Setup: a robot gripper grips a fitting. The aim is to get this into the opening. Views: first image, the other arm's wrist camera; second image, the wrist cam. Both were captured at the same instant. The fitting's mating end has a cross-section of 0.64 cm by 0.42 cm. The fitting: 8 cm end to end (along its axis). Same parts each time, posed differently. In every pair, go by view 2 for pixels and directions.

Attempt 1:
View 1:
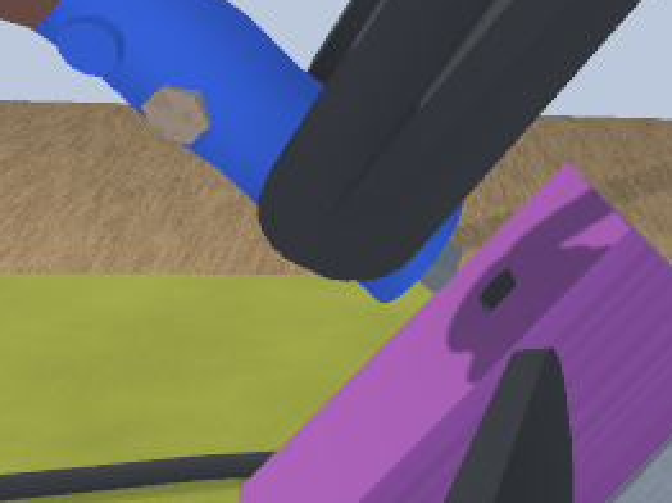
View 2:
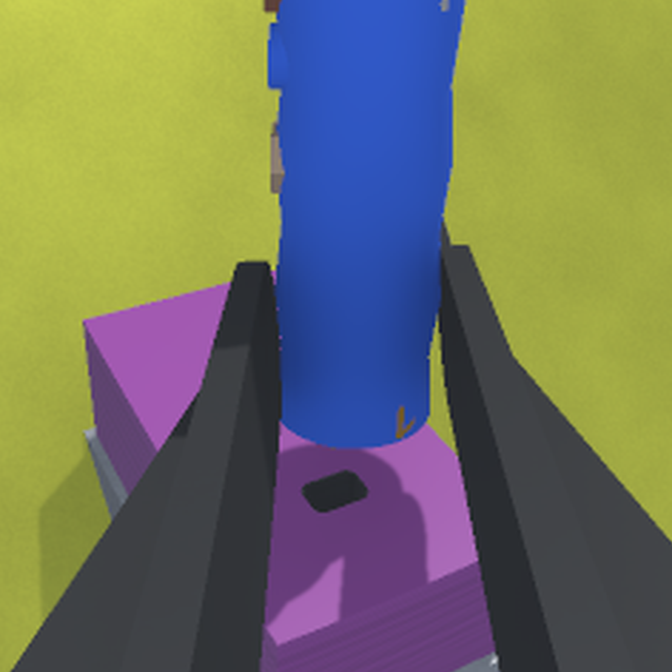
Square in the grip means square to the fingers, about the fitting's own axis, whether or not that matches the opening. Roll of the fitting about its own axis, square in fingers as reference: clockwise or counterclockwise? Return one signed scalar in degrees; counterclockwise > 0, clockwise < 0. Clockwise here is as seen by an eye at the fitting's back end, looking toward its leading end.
-1
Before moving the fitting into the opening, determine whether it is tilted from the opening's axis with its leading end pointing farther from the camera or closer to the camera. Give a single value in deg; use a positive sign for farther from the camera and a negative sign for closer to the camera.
-2
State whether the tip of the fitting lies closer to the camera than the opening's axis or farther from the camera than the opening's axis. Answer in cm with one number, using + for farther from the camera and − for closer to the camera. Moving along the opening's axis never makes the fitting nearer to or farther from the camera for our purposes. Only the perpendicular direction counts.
0.43

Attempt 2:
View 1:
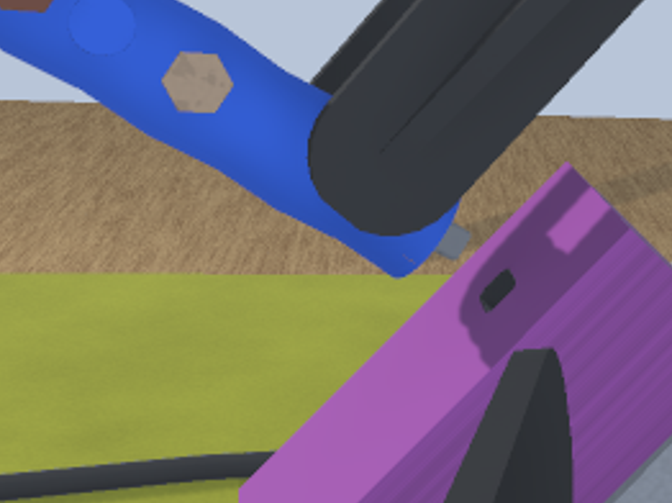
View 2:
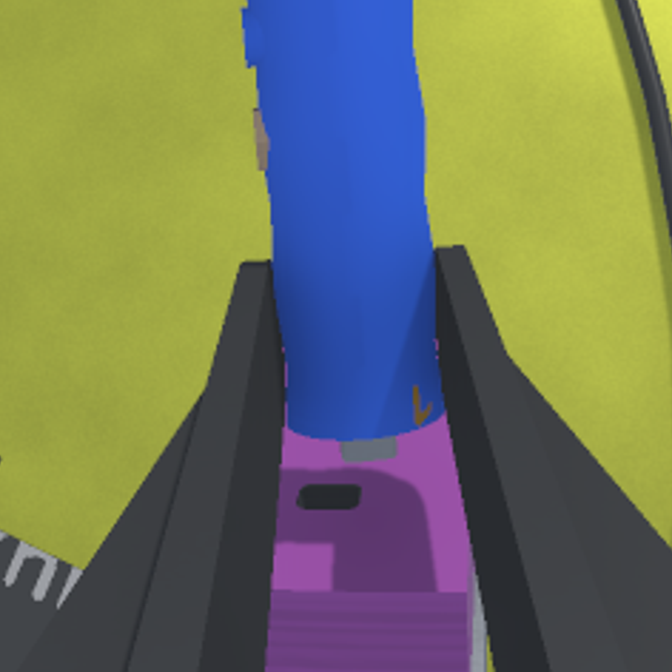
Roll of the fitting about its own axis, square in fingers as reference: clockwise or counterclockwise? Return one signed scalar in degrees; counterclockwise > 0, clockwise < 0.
5
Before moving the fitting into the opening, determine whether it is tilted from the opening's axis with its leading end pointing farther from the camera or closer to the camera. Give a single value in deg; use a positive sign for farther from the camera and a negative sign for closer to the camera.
-10
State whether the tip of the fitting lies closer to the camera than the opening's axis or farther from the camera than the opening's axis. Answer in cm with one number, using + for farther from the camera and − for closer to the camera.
-0.11

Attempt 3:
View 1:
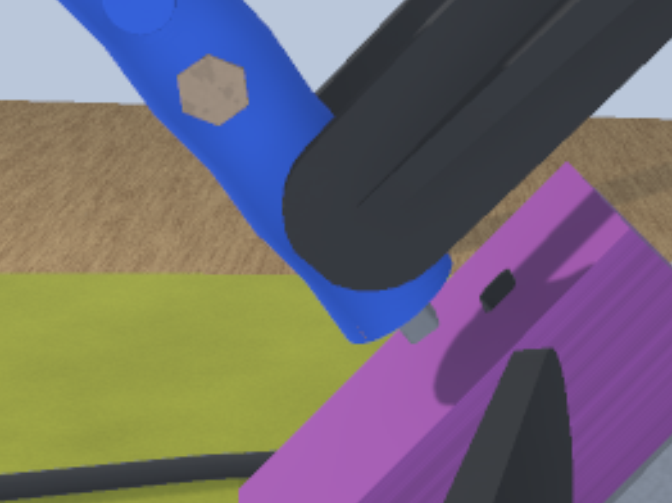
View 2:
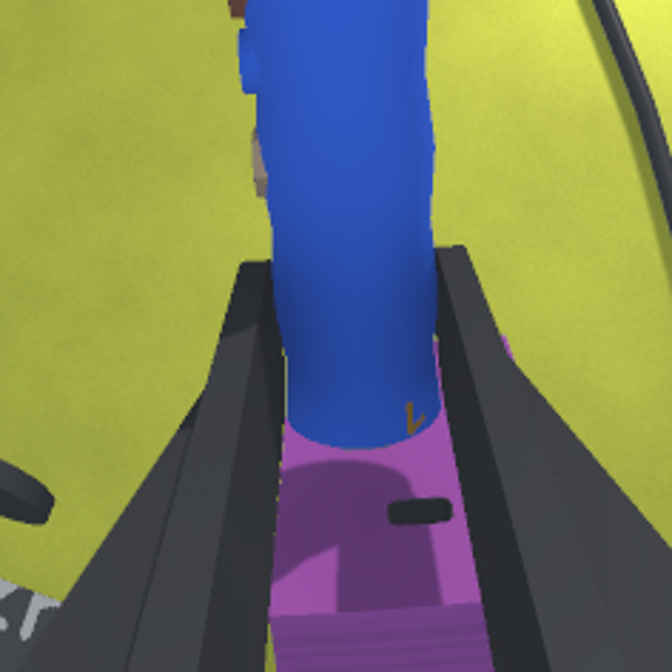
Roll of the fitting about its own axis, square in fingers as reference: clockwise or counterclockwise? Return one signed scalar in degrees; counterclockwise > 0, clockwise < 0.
0
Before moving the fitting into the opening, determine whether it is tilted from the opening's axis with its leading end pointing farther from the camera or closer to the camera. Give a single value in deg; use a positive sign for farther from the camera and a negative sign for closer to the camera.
9
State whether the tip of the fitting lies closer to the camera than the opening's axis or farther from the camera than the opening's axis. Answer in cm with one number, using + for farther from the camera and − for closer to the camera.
0.83

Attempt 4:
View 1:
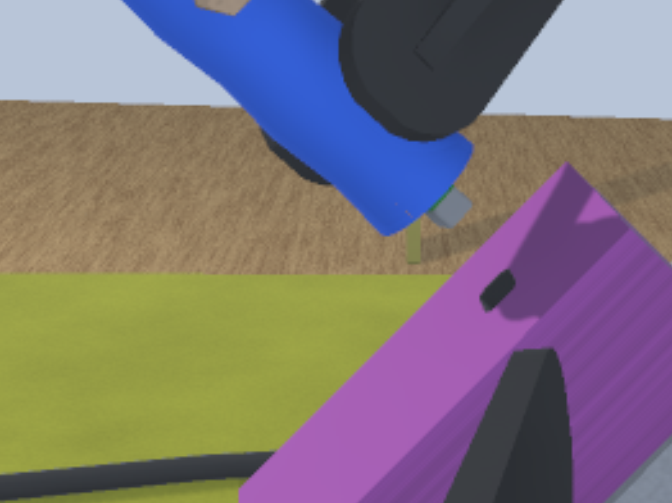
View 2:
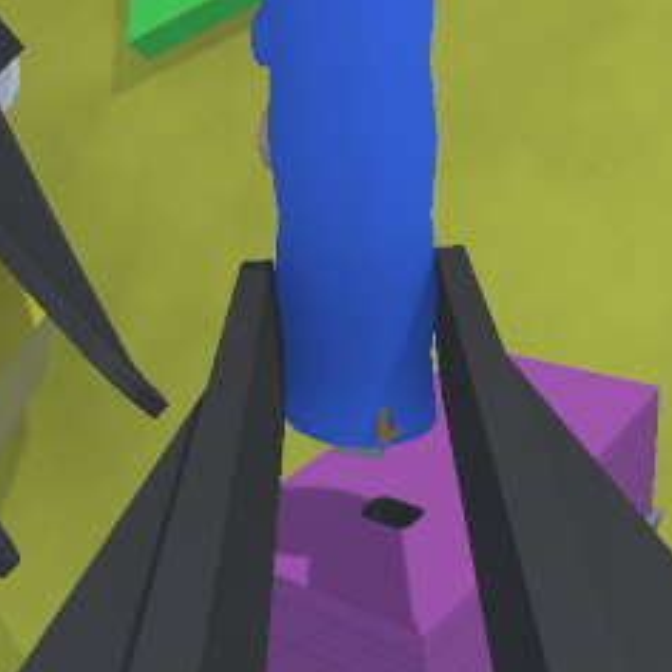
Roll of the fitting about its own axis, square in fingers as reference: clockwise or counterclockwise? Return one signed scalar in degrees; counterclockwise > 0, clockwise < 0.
-22
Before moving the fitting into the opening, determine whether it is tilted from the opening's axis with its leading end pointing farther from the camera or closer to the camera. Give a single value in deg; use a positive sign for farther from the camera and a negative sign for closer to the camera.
2
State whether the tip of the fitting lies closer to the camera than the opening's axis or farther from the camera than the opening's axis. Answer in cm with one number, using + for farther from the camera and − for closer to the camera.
-0.20

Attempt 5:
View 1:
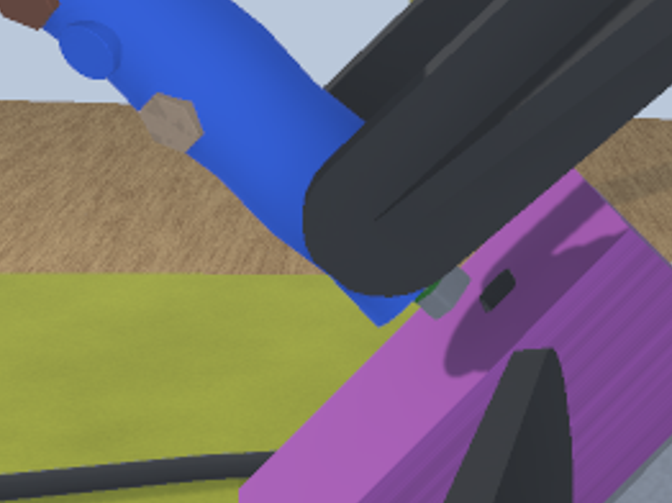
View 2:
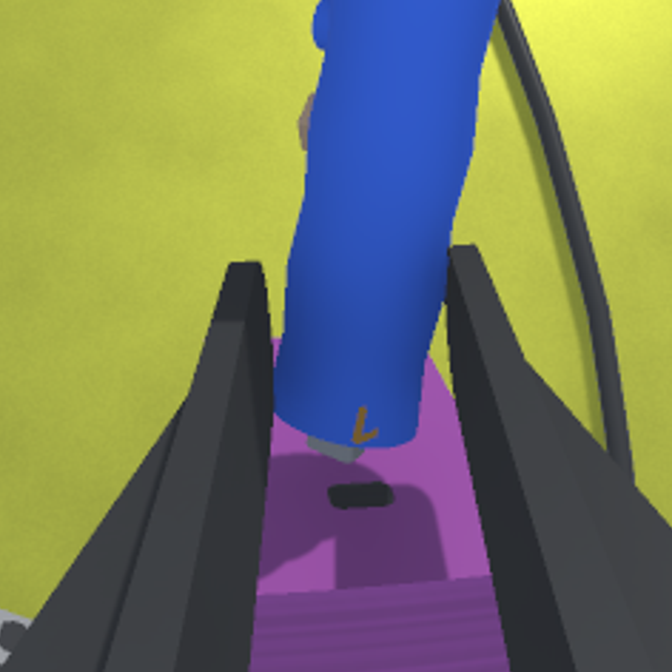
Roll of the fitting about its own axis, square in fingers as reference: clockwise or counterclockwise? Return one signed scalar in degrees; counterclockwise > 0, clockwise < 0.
-30
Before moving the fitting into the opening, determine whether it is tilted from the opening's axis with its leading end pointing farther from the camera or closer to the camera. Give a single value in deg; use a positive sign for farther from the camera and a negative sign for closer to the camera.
-1
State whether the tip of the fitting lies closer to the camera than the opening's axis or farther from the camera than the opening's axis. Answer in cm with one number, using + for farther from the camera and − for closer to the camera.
0.36

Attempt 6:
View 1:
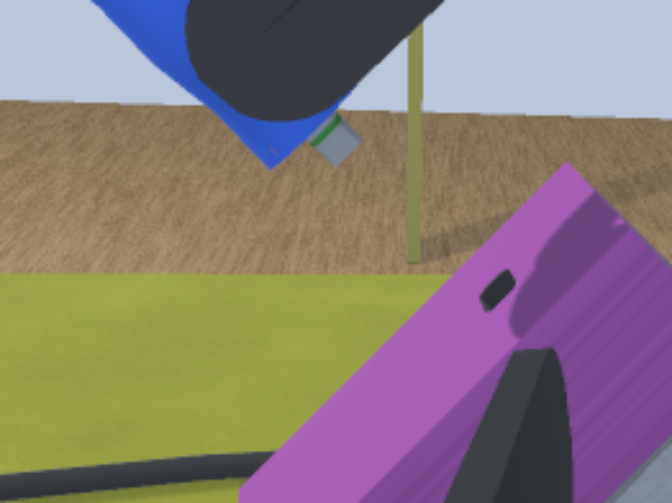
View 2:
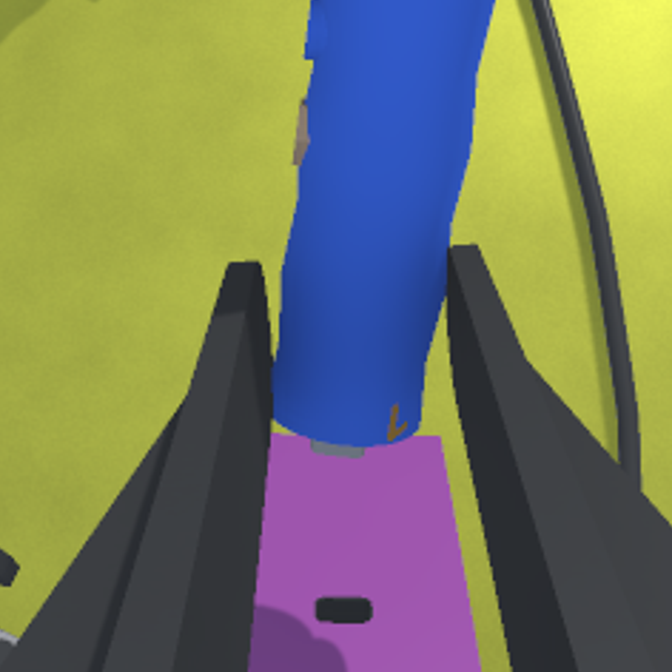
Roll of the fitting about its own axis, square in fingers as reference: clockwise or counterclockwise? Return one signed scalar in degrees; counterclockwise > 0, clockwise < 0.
0
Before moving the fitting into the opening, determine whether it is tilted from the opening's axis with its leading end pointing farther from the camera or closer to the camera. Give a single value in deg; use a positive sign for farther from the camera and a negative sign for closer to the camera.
0
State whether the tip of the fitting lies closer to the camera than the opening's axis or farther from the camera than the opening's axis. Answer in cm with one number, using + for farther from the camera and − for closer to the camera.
-0.07
